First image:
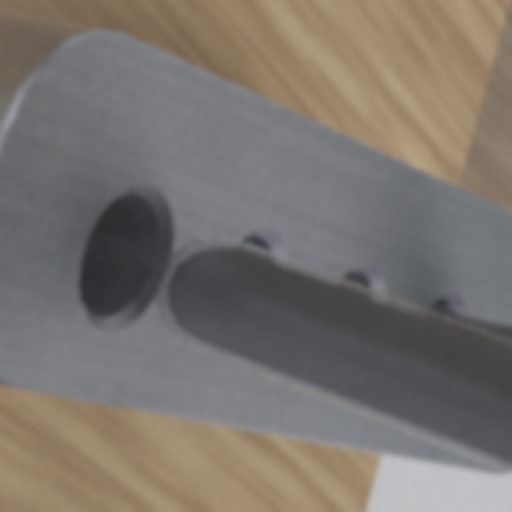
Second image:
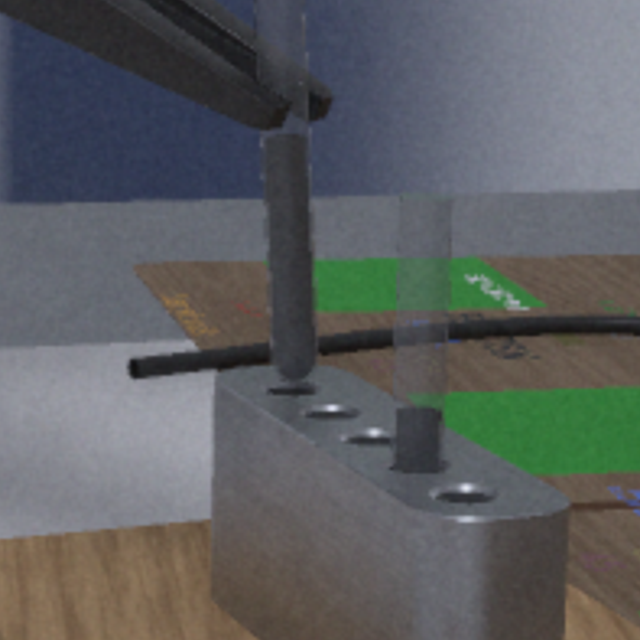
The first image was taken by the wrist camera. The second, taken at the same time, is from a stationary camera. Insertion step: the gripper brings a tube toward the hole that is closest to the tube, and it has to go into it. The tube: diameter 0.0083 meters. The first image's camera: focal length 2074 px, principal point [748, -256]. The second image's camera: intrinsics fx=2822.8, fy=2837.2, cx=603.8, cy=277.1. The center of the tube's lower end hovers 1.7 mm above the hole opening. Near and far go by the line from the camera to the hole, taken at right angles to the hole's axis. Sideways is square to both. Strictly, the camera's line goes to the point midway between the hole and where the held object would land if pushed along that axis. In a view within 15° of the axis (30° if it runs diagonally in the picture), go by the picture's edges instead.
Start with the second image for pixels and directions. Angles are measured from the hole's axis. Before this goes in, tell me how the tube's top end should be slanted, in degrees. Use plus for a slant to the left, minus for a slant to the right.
-3.9°
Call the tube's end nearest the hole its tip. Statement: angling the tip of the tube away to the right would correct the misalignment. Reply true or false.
false
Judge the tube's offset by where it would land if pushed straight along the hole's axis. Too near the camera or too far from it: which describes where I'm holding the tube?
Too near the camera.
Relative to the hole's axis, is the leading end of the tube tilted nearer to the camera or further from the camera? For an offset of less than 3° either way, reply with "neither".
further
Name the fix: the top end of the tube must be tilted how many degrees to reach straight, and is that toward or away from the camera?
6.2 degrees away from the camera
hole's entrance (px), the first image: [128, 257]
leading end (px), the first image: [168, 275]
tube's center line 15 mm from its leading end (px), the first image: [336, 339]
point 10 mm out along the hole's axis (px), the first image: [239, 284]
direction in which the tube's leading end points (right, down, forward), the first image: [-0.91, -0.23, 0.33]
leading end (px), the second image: [296, 383]
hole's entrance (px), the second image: [291, 388]
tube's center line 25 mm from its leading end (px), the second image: [290, 244]
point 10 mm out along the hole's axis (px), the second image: [293, 332]
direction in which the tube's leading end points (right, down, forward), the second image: [0.01, 0.95, 0.30]
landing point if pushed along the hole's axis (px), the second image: [296, 393]
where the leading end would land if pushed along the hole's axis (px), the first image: [150, 271]
